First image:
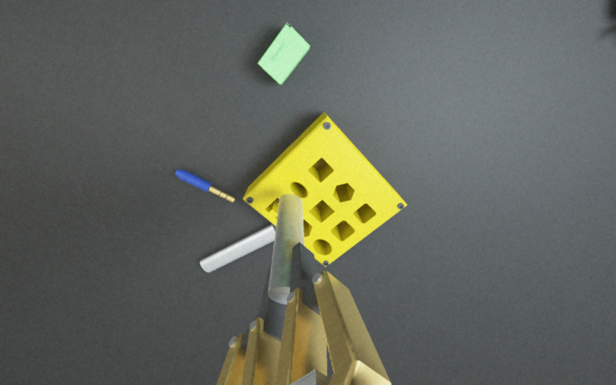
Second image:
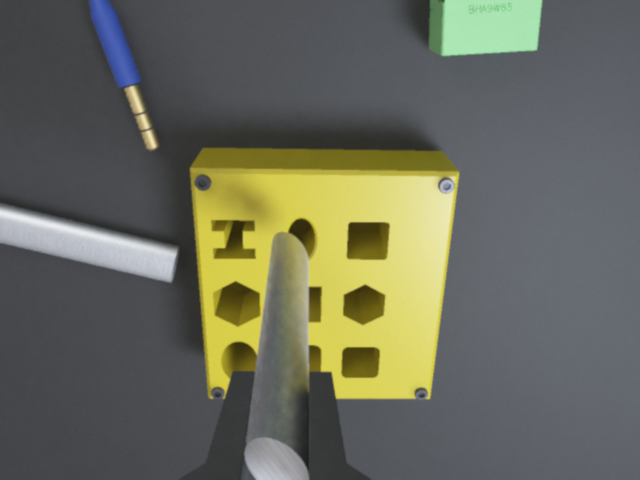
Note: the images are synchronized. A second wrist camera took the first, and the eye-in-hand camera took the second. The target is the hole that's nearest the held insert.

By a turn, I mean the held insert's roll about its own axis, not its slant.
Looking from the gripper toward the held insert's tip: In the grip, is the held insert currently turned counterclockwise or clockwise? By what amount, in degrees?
Counterclockwise, 30°

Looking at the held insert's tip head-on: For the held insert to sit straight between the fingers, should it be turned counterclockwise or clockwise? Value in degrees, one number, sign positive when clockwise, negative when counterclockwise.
-30

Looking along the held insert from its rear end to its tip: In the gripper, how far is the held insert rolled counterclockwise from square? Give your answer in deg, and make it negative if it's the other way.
30
